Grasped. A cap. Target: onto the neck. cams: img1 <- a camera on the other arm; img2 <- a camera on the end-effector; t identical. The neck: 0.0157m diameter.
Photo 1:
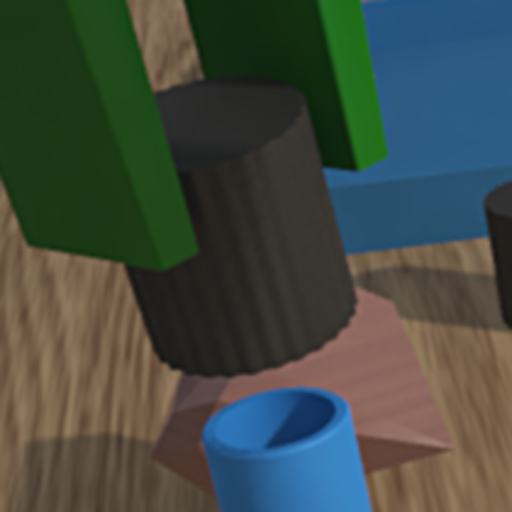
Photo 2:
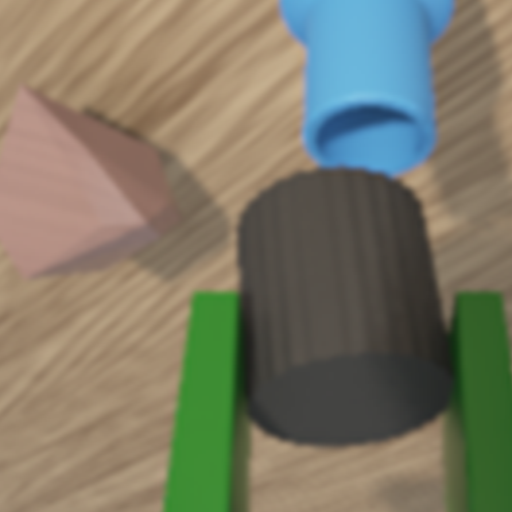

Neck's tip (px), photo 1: [275, 419]
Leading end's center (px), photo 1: [255, 321]
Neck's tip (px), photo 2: [369, 140]
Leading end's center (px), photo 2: [330, 226]
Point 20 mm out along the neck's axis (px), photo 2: [372, 287]
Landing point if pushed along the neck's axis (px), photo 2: [331, 168]
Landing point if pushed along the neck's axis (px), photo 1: [271, 391]

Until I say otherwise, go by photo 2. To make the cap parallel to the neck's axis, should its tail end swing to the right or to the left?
Left

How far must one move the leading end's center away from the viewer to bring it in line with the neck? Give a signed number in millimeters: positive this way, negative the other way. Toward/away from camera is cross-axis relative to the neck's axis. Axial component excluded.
-5.3

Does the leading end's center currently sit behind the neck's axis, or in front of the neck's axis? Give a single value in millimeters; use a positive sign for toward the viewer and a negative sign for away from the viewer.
-5.3

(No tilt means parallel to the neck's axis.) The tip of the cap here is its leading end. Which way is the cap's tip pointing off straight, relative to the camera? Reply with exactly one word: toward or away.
away

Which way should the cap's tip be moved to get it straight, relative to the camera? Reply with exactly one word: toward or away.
toward

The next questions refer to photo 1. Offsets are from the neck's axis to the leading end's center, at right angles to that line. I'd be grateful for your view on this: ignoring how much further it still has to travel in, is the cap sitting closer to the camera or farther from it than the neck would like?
farther

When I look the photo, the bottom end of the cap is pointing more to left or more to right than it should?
right

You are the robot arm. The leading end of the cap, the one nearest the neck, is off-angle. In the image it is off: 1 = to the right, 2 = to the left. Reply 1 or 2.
1
